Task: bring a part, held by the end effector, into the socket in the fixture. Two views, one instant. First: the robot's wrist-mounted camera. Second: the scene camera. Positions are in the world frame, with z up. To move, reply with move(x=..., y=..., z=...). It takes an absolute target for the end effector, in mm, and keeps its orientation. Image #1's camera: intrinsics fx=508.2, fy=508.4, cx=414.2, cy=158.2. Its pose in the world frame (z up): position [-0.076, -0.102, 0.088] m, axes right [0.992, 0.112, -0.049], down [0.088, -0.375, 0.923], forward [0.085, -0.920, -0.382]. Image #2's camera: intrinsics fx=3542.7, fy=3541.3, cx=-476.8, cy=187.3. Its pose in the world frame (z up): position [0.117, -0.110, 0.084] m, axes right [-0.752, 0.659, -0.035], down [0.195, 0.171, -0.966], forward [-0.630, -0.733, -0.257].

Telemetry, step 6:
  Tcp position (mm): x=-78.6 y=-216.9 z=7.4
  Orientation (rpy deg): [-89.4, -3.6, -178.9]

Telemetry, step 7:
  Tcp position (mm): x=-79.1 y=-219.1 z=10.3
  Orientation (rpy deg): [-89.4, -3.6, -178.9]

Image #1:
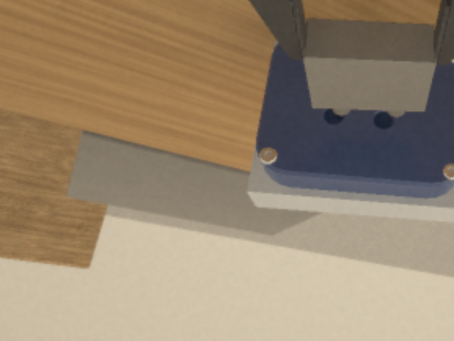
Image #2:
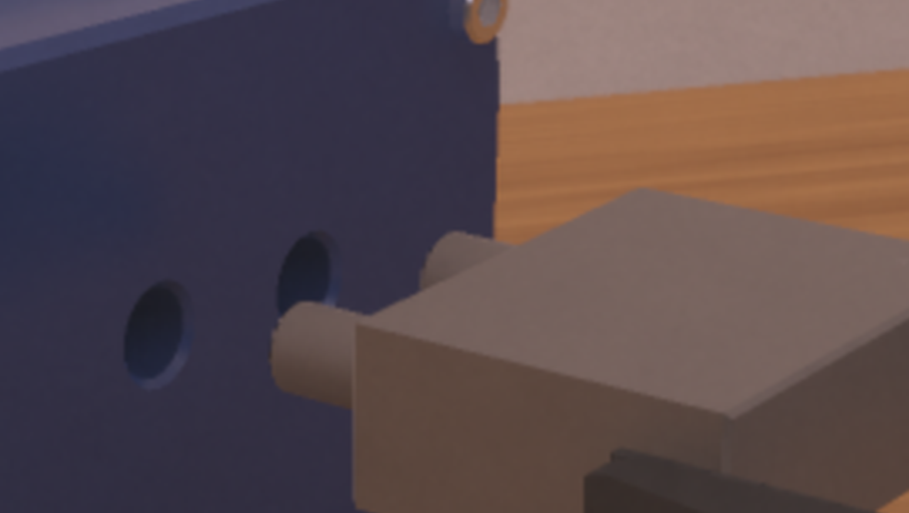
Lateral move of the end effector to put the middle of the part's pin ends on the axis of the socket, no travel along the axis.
move(x=-82.6, y=-219.1, z=6.7)
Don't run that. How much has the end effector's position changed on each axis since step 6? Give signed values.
x=-0.5 y=-2.2 z=2.9
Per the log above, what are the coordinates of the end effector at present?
x=-79.1 y=-219.1 z=10.3
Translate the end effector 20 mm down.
move(x=-79.1, y=-219.1, z=-9.7)
